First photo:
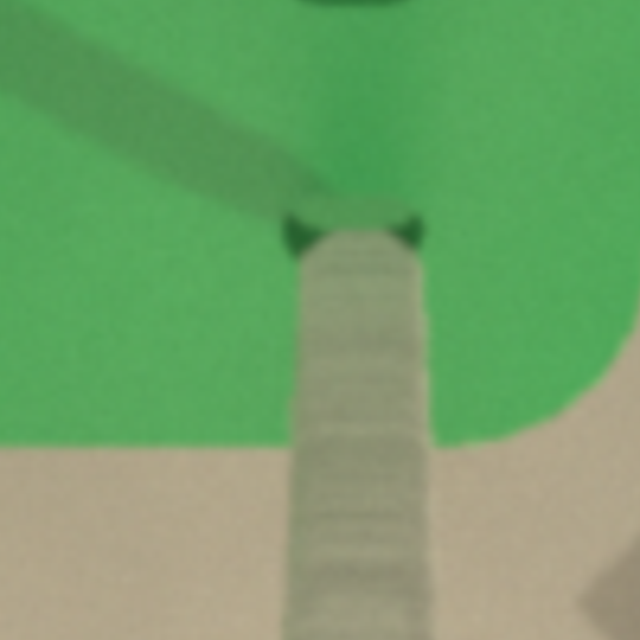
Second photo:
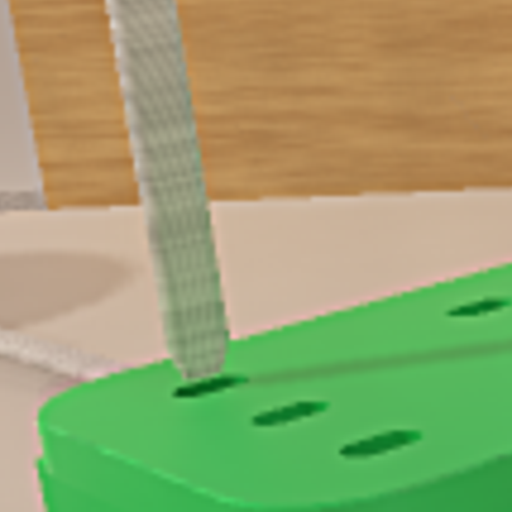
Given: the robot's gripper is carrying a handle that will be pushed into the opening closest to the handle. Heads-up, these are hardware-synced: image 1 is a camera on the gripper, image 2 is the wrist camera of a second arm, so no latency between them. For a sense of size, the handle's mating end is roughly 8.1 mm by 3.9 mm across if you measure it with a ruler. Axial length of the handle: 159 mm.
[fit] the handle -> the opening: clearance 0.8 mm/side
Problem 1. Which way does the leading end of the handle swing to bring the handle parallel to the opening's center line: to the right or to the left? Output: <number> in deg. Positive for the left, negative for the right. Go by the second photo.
0.0
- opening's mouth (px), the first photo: [353, 232]
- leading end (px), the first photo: [359, 246]
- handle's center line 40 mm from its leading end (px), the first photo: [361, 564]
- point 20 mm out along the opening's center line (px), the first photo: [353, 369]
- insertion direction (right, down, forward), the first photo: [0.01, -0.51, 0.86]
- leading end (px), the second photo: [203, 375]
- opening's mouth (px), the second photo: [209, 386]
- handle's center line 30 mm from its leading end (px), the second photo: [161, 122]
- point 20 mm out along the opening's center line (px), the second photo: [182, 220]
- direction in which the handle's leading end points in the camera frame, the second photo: [0.11, 0.92, 0.37]
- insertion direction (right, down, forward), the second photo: [0.11, 0.92, 0.37]
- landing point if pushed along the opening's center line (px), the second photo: [205, 386]
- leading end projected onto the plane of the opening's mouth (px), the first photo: [359, 237]
